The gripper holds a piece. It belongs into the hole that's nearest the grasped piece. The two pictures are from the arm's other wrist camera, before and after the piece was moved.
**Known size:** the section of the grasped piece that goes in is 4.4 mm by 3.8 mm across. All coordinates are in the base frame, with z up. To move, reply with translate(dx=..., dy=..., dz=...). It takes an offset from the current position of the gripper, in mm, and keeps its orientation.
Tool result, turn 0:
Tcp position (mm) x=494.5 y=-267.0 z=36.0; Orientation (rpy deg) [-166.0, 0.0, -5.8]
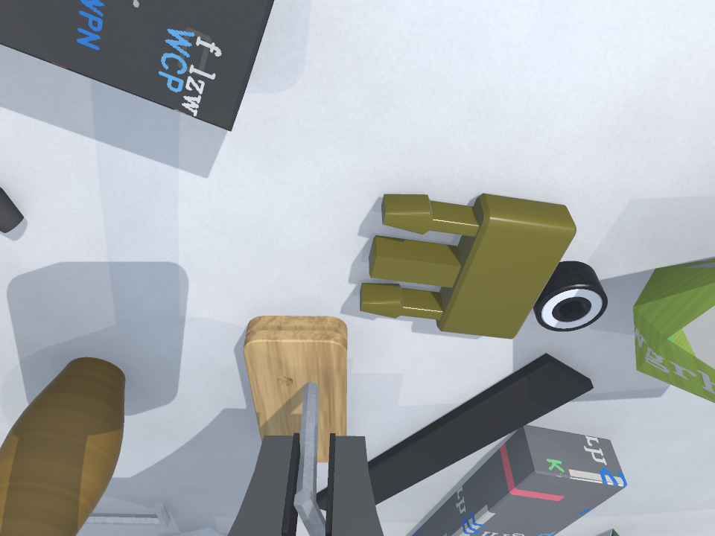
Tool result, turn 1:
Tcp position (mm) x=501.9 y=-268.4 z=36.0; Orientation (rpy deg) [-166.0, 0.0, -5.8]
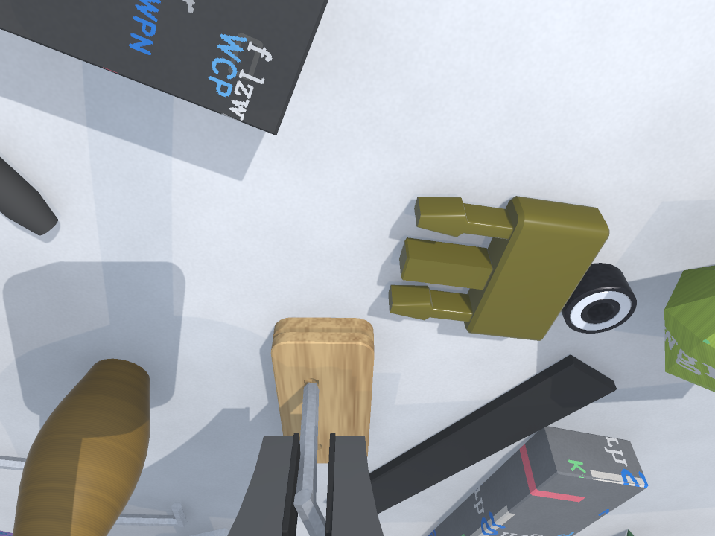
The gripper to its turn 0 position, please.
translate(dx=-7.4, dy=1.4, dz=0.0)
